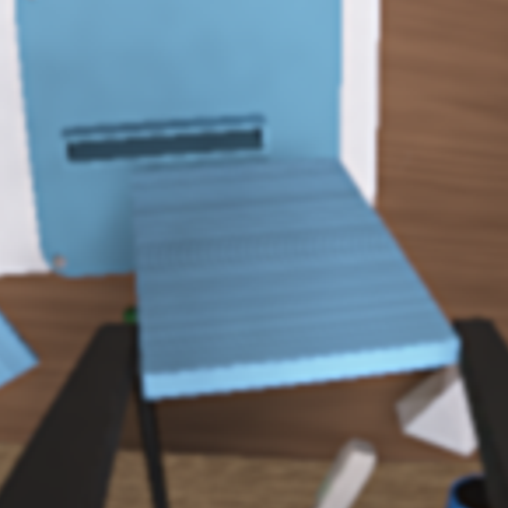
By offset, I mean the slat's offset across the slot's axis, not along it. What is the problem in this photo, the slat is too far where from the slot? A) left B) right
B
